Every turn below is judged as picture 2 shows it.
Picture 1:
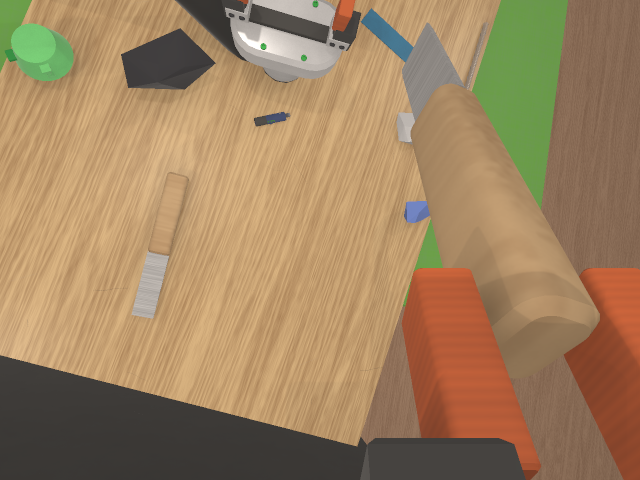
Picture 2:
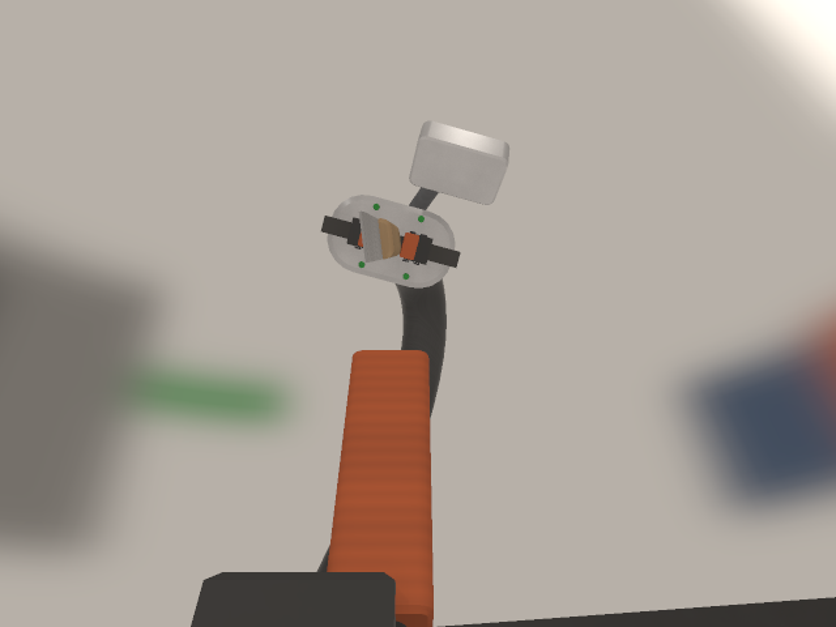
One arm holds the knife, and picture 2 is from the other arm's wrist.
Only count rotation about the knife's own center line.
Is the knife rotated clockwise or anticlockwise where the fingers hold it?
anticlockwise

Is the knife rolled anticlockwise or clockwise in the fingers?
anticlockwise
